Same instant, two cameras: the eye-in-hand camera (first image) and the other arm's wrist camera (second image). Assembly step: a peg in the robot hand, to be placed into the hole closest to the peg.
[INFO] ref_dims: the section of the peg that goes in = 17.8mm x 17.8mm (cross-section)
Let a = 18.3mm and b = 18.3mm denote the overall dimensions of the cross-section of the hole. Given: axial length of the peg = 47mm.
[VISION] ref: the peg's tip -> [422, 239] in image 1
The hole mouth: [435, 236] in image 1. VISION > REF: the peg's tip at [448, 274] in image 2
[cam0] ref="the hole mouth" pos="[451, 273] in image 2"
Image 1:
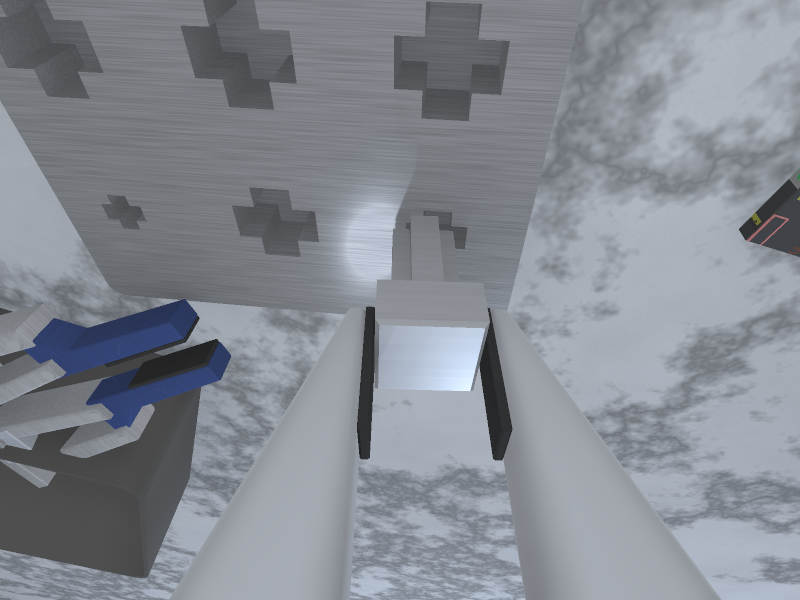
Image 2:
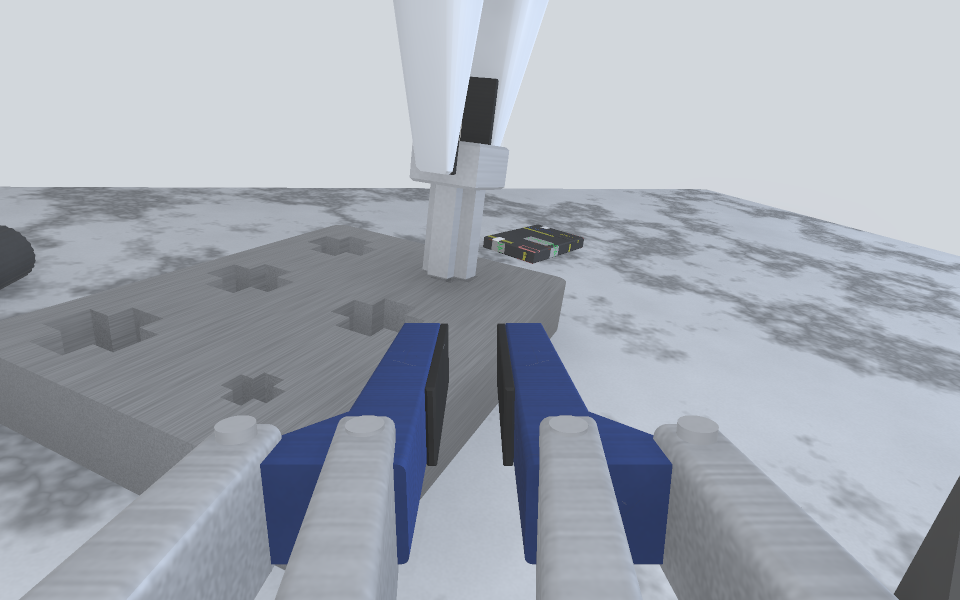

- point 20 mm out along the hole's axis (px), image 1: [431, 281]
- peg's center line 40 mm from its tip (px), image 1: [426, 338]
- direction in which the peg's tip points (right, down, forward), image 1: [0.00, -0.69, 0.72]
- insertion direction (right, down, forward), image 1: [0.11, -0.71, 0.69]
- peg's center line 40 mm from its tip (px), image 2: [460, 162]
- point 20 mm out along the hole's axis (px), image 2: [456, 221]
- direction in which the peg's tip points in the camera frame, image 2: [-0.12, 0.95, 0.28]
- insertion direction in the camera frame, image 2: [-0.11, 0.92, 0.38]
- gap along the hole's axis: 1.2 mm
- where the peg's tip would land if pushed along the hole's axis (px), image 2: [448, 277]
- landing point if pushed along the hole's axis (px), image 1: [422, 237]
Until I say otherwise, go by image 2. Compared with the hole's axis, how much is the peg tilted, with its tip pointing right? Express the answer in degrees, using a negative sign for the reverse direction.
-1
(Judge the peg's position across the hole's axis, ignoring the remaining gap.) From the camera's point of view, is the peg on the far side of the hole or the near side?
The near side
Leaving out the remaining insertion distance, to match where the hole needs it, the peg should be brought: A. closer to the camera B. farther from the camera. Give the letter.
B
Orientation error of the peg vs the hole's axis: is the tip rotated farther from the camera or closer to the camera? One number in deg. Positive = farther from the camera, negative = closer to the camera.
-6
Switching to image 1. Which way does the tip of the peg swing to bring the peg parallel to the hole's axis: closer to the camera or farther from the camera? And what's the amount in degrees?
closer, 2°
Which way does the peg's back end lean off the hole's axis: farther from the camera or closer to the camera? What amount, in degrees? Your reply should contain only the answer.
closer, 2°
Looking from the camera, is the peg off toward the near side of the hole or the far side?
Far side
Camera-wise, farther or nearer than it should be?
Farther
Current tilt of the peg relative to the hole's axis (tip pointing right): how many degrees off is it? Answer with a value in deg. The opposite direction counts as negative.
-6
